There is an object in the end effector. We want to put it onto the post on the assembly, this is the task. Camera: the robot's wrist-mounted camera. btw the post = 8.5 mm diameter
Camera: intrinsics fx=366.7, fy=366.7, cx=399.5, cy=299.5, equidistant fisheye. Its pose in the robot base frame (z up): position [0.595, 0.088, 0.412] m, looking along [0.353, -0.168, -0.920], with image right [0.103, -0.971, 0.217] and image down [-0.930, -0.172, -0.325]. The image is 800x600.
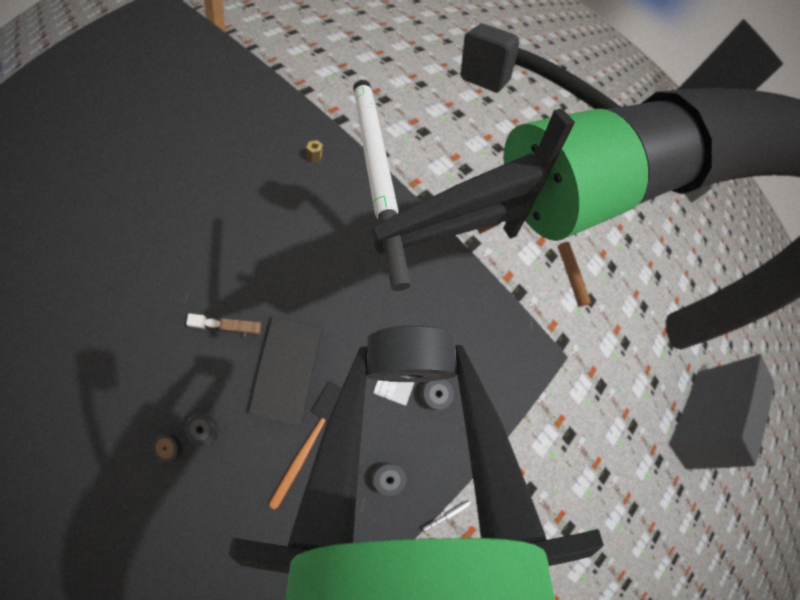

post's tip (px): x=400, y=287
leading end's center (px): x=411, y=337
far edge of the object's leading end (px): x=412, y=346
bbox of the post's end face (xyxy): [391, 282, 410, 290]
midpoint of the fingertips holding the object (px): x=411, y=350
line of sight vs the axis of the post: 69 deg
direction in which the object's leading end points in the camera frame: [-0.01, -0.94, 0.34]
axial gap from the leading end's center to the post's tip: 22 mm
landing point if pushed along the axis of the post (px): x=401, y=286

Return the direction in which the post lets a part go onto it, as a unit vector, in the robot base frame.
[0.96, 0.27, -0.04]

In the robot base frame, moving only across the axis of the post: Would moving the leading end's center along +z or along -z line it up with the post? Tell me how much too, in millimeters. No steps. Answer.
0 mm

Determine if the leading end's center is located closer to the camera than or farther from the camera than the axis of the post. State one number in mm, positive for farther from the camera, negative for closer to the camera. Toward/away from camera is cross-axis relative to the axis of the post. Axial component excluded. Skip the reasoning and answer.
0

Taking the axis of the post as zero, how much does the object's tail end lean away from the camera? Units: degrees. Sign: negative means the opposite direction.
-1

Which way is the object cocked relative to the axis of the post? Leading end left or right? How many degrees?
right, 9 deg

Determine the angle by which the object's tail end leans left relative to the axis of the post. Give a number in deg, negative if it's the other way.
9

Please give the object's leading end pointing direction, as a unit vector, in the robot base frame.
[0.99, 0.11, -0.01]

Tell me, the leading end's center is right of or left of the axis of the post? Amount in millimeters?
0 mm
